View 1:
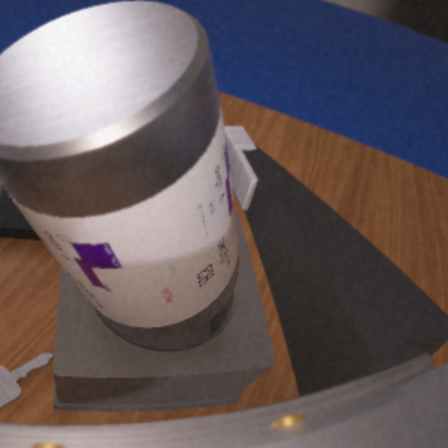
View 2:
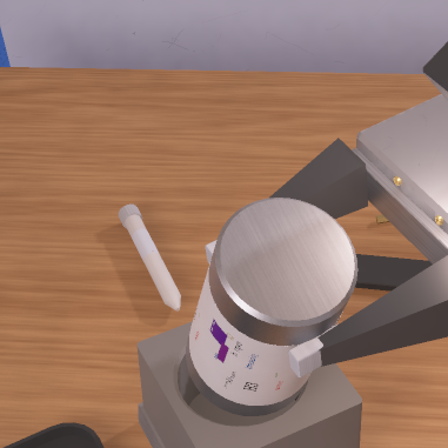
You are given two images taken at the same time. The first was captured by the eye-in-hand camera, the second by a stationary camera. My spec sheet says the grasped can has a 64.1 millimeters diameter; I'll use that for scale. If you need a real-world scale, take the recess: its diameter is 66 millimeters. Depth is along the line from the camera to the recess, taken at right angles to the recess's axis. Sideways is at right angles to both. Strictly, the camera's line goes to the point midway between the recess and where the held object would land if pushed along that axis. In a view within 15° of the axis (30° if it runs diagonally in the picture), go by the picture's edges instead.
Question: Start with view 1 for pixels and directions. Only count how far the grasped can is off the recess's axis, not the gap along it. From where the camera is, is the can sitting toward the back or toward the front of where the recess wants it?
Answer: front

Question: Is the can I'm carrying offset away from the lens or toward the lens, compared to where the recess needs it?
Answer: It's offset toward the lens.

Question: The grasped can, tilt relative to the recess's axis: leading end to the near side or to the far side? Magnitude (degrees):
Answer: 9° to the far side

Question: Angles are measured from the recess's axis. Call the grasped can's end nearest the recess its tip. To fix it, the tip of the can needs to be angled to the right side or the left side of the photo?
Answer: It needs to be angled to the left side.
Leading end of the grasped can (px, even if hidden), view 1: (163, 269)
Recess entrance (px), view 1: (165, 280)
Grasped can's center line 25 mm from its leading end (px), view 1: (150, 238)
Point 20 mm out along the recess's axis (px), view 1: (173, 255)
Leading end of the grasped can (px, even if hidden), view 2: (248, 357)
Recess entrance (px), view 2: (241, 371)
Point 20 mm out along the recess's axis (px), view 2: (240, 344)
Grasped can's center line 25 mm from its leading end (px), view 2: (256, 335)
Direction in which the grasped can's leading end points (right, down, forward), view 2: [-0.21, 0.59, 0.78]
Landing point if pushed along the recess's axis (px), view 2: (248, 374)
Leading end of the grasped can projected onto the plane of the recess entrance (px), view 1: (158, 284)
